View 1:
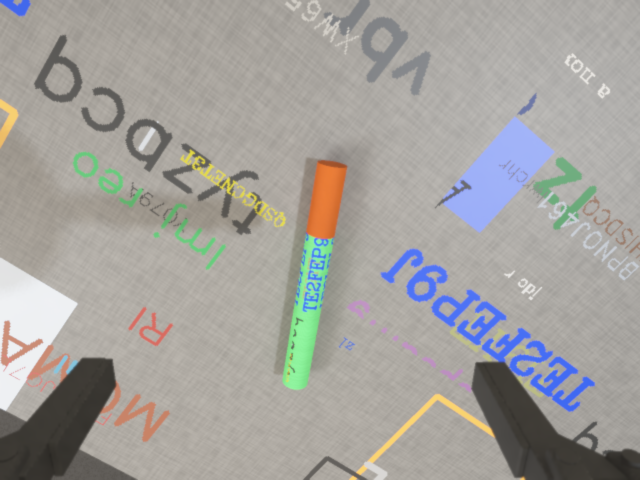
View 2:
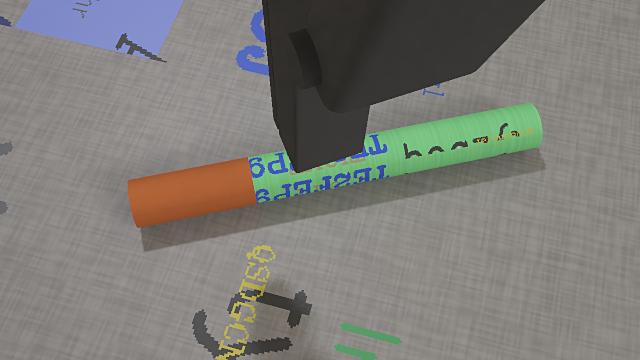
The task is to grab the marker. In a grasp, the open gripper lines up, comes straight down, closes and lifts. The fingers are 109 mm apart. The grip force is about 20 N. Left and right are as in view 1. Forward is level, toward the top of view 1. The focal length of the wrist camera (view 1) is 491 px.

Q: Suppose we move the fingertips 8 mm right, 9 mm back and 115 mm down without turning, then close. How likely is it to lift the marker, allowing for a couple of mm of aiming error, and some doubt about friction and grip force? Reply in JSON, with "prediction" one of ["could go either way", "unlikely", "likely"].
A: {"prediction": "unlikely"}

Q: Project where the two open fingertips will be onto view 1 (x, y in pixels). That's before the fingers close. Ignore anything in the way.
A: (214, 255) and (419, 258)

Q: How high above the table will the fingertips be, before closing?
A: 26 mm

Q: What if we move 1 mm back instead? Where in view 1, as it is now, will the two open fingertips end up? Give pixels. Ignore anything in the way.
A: (115, 373) and (472, 376)

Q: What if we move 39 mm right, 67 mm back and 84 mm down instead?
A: (272, 382) and (483, 384)

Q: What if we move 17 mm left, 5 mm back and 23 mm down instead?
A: (93, 345) and (403, 348)

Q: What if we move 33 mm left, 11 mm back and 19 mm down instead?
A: (44, 367) and (359, 370)

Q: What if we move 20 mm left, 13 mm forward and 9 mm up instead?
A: (23, 353) and (417, 357)

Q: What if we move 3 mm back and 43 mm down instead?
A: (157, 311) and (437, 314)
